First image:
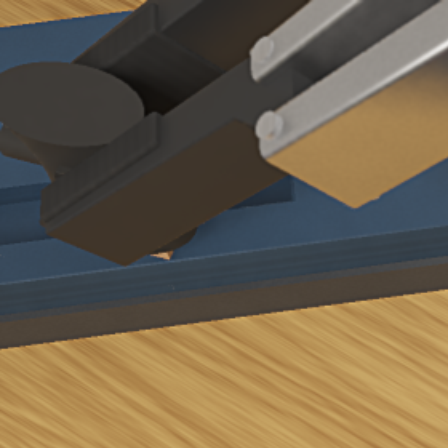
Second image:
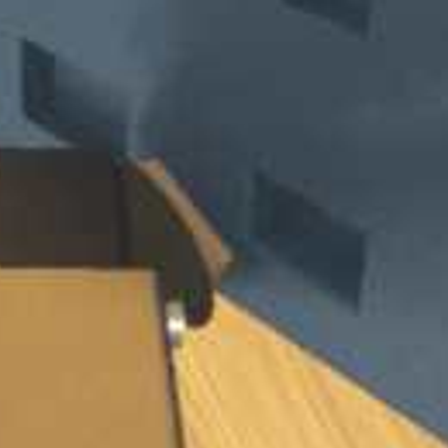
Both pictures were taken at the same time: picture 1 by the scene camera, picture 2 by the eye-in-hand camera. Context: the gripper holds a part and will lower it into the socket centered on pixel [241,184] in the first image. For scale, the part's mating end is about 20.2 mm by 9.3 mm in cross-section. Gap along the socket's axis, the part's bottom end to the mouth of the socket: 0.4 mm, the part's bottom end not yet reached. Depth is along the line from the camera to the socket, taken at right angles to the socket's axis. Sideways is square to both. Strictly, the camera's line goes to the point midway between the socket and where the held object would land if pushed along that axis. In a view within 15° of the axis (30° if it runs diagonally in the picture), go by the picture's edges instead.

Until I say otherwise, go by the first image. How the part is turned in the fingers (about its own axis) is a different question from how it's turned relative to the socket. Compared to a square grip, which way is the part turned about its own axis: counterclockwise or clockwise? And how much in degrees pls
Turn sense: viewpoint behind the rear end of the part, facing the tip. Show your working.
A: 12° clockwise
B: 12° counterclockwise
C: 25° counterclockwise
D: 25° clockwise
Across its tip, its midline runs from (128, 248) to (145, 215)
Square in the fingers, that would run from (137, 249) to (137, 214)
So it's rolled about 25° clockwise
Answer: D
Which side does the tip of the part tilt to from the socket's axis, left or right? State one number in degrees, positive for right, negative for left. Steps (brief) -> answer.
Tip at (137, 232)
30 mm back along its center line: (91, 150)
If it were straight, that would be at (89, 155)
The difference has a component of 3.4 px right
At about 5.24 px/mm, that's 3.4 / 5.24 = 0.6 mm
Its rear end leans asin(0.6 / 30) = 1° that way, so its tip points left
Answer: -1
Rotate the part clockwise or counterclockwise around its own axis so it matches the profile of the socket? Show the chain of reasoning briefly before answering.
Across its tip, its midline runs from (128, 248) to (145, 215)
Matched to the socket, that would run from (137, 249) to (137, 214)
So it's rolled about 25° clockwise
Answer: Counterclockwise
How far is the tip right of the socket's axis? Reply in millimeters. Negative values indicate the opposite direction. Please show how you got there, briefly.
Tip at (137, 232), socket at (241, 184)
Gap along the axis ≈ 0.4 mm
Pushed straight in, it lands at (137, 232)
Its miss has a component of 114.4 px left
Scale that way ≈ 4.64 px/mm
Offset = 114.4 / 4.64 = 24.7 mm
Answer: -24.7
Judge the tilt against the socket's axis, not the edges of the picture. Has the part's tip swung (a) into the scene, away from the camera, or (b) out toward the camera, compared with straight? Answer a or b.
b
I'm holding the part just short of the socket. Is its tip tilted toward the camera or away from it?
Toward the camera.
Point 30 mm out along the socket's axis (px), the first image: (206, 104)
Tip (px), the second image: (185, 227)
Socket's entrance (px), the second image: (300, 238)
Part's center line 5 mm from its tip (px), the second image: (158, 236)
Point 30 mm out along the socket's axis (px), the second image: (118, 308)
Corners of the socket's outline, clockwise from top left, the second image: (249, 173), (363, 236), (354, 307), (244, 240)
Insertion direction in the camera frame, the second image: [0.84, -0.30, 0.45]
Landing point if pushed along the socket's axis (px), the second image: (187, 226)
